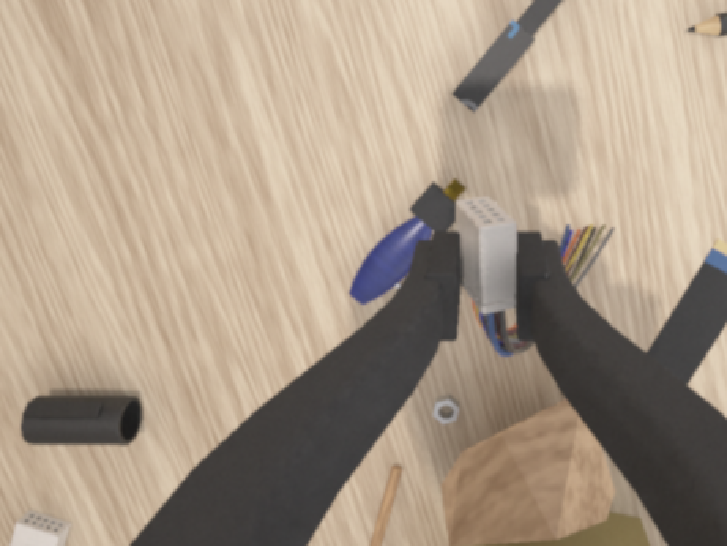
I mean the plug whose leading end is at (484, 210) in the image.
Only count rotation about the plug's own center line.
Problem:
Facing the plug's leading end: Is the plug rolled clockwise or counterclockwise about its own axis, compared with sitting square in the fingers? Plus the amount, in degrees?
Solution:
counterclockwise, 19.8°
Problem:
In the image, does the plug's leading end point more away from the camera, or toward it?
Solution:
toward
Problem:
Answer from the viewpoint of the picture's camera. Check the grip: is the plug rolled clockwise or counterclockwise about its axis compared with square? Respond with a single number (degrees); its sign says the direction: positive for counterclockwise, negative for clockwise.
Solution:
19.8
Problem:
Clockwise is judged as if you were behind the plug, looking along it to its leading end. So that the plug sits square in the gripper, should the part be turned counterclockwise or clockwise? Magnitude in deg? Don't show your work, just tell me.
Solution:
counterclockwise, 19.8°
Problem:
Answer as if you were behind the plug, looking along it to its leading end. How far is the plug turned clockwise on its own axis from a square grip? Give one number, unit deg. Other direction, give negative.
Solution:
19.8
